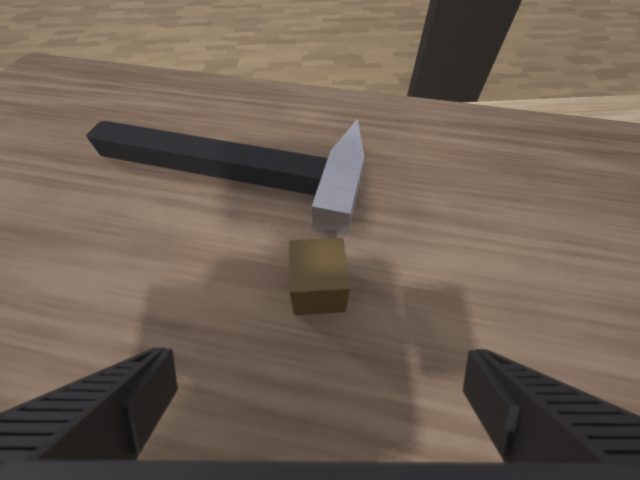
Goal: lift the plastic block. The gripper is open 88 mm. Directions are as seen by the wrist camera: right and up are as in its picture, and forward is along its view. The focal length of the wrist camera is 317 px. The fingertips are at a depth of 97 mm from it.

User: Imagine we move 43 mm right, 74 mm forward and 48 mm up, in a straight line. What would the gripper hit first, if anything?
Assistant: The plastic block
